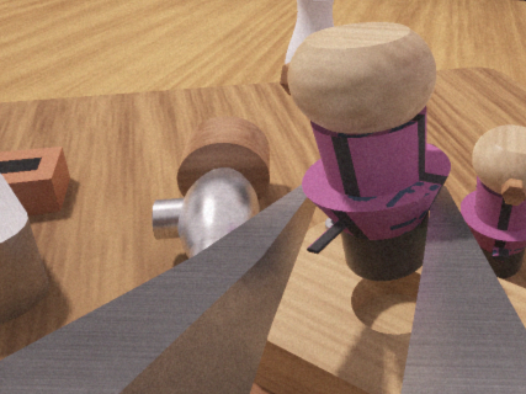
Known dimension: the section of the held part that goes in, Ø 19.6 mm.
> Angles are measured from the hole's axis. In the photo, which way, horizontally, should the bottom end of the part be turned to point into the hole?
Left
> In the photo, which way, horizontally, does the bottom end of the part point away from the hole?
Right
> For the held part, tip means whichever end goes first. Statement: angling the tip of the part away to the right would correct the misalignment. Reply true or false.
false
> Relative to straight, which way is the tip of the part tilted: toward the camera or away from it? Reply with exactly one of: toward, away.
toward
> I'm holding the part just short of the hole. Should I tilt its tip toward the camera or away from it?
Away from the camera.
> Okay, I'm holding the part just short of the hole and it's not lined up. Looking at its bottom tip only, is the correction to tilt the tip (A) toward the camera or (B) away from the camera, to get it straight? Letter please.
B
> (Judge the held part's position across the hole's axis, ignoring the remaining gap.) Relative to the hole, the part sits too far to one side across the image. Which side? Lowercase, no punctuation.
left
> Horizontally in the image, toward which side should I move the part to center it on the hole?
The right.
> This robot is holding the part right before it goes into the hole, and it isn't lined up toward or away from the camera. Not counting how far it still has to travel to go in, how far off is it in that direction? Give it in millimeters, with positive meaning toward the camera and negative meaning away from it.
+4.4 mm
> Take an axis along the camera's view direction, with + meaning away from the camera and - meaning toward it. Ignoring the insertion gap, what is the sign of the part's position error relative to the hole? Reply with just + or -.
-
